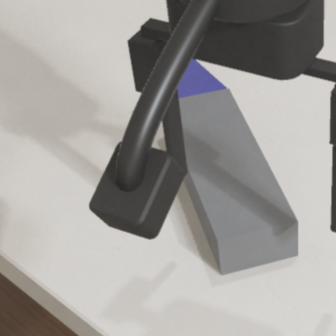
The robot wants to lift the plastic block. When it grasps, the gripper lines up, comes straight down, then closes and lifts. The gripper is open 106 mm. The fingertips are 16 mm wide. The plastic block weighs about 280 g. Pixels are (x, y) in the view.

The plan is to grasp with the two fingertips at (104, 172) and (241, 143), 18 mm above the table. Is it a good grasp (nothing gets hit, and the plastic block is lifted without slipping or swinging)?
No.
